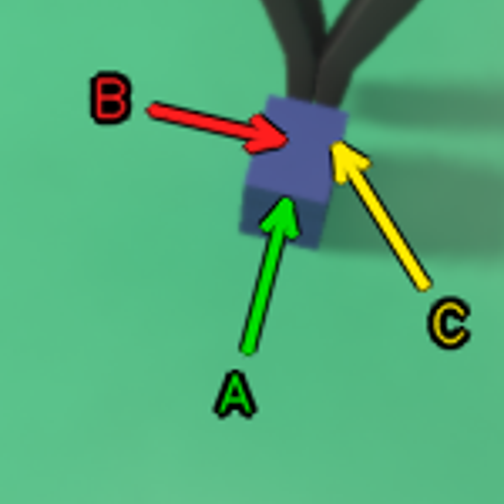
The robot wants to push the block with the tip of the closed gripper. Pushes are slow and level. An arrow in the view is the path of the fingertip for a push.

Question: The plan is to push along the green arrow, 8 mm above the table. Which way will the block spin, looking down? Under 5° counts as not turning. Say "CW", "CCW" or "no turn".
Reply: no turn
